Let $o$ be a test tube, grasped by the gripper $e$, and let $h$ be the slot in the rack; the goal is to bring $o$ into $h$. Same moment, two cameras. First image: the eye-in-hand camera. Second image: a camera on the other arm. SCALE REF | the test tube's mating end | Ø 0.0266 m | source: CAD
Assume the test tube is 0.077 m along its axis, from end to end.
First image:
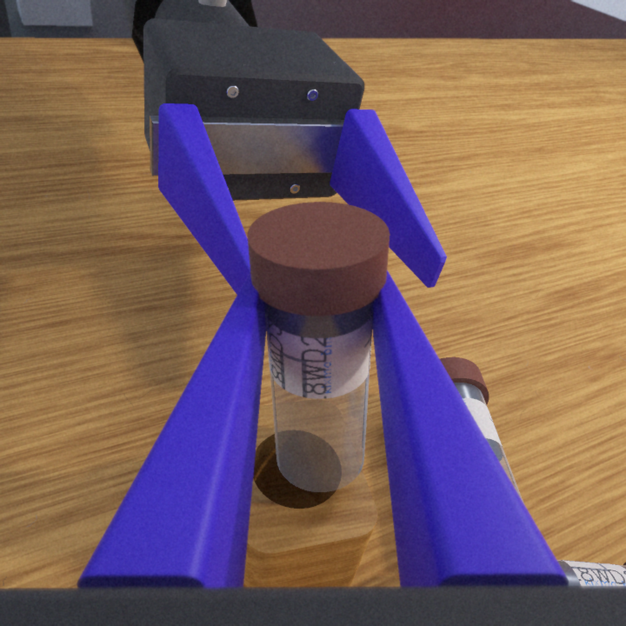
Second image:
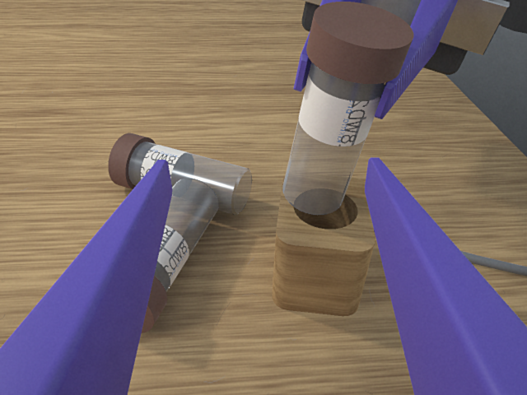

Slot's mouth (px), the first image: (296, 467)
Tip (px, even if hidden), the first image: (320, 457)
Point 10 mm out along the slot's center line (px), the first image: (300, 447)
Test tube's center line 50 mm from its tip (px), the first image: (319, 326)
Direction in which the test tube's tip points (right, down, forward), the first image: [0.01, 0.81, 0.59]
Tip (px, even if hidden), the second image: (312, 193)
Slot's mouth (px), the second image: (325, 207)
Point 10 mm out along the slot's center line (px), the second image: (328, 189)
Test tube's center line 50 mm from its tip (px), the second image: (341, 95)
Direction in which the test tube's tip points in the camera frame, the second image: [-0.13, 0.69, 0.71]
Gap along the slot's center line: 5.8 mm
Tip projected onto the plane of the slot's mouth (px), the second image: (311, 204)
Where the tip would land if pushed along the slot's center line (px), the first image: (317, 468)

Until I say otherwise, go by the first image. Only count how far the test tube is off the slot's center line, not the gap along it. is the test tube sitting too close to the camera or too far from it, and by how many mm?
too far from the camera, 1.2 mm

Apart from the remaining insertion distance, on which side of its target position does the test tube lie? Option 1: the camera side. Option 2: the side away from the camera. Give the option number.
2

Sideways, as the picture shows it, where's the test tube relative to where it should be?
Too far right

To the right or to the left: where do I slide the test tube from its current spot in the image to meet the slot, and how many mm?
To the left, 6.5 mm

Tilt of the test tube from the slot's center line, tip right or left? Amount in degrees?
Right, 9°

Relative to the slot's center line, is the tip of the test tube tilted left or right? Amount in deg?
Right, 9°

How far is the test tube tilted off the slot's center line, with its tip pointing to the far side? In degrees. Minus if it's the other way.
-3

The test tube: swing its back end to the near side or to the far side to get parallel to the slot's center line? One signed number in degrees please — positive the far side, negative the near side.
-3

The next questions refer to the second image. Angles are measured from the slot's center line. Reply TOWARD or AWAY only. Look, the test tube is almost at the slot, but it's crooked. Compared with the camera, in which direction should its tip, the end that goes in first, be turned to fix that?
TOWARD

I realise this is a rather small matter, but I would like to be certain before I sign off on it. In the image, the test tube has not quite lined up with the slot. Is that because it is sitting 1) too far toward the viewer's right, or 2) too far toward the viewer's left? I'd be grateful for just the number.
2

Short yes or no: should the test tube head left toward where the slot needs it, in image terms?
No
